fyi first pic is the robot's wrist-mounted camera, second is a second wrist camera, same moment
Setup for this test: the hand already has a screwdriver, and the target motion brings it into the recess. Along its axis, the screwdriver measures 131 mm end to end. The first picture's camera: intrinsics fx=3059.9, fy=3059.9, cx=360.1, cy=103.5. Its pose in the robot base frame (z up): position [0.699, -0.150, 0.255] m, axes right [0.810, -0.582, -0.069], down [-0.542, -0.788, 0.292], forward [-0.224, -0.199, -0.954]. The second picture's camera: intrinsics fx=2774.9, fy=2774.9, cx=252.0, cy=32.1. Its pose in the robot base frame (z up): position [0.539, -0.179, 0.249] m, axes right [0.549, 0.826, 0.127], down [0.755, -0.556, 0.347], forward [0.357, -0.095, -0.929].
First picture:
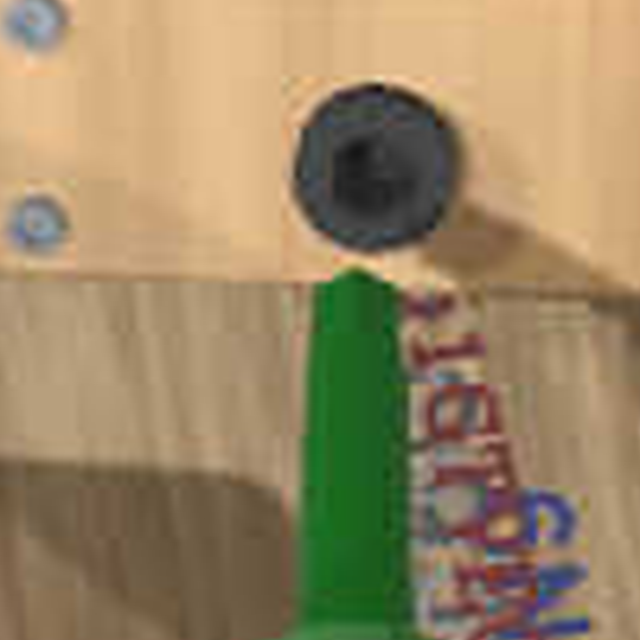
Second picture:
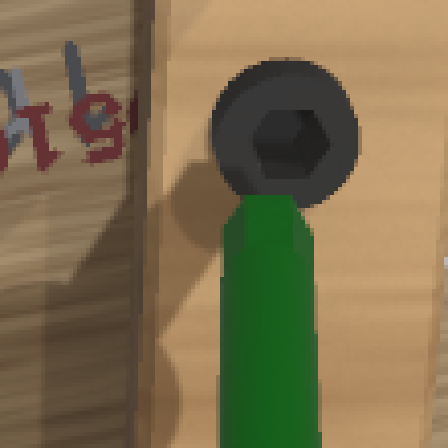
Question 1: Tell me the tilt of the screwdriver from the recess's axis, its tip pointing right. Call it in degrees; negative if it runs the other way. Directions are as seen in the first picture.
-5
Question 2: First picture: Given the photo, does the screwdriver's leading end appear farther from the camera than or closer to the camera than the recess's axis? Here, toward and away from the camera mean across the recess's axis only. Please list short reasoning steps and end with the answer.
The first picture: tip at (356,307), recess at (373,177)
The second picture: tip at (267,227), recess at (288,144)
Let g be the gap along the axis, d the offset away from the first picture's camera, and s the offset to the right in the first picture
s ≈ 0.7 mm
In the first picture it looks 10.1 mm out along the axis: 0.32 g + 0.95 d = 10.1
In the second picture it looks 6.1 mm out along the axis: 0.41 g - 0.47 d + 0.78 s = 6.1
Solving: g = 18.6 mm, d = 4.4 mm
Answer: Farther
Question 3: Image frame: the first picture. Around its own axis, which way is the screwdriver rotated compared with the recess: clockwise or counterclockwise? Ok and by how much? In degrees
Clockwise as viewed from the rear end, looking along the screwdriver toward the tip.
1° counterclockwise
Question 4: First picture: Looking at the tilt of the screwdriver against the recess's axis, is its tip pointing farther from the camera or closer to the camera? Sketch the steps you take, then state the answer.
Tip at (356,307)
30 mm back along its center line: (356,514)
If it were straight, that would be at (325,465)
The difference has a component of 44.2 px farther from the camera
At about 13.47 px/mm, that's 44.2 / 13.47 = 3.3 mm
Its rear end leans asin(3.3 / 30) = 6° that way, so its tip points closer to the camera
Answer: Closer
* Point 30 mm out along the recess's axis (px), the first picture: (346,306)
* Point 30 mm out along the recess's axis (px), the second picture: (339,285)
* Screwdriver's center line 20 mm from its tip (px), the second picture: (268,347)
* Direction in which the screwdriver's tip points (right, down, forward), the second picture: [0.00, -0.41, 0.91]
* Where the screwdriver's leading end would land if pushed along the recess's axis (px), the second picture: (240,144)
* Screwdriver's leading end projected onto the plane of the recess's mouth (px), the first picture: (372,228)
